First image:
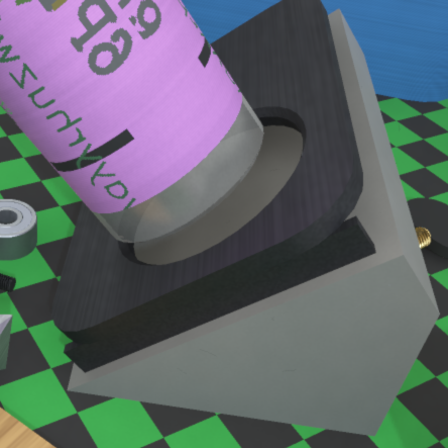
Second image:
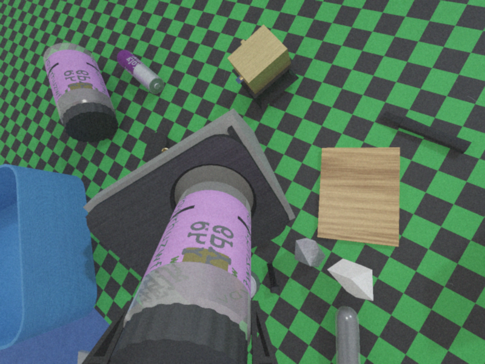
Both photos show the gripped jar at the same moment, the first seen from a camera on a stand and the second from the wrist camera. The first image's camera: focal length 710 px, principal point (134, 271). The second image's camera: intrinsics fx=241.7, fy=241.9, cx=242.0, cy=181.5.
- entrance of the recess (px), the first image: (205, 182)
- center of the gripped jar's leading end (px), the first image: (186, 181)
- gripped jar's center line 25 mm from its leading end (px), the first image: (134, 112)
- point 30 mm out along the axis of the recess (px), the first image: (143, 99)
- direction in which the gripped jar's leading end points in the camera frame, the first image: [0.59, 0.67, 0.45]
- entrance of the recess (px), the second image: (213, 203)
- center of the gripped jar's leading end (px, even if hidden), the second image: (214, 211)
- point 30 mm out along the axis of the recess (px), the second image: (208, 230)
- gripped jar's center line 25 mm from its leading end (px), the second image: (209, 235)
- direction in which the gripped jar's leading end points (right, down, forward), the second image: [0.03, -0.49, 0.87]
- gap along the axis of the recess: 2 mm
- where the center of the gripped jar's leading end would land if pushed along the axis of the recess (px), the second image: (214, 210)
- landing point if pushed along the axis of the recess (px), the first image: (190, 186)
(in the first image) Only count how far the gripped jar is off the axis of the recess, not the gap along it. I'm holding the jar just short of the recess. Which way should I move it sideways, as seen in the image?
Right.
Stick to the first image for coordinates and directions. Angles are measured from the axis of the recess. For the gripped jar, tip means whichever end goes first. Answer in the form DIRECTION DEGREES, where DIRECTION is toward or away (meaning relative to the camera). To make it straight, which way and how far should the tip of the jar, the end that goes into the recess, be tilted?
away 2
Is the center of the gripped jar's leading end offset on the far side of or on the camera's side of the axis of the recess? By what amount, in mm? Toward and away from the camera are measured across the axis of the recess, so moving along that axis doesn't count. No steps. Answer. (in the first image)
4 mm to the far side
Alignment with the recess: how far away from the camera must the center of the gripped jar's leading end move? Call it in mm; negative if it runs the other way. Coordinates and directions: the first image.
-4
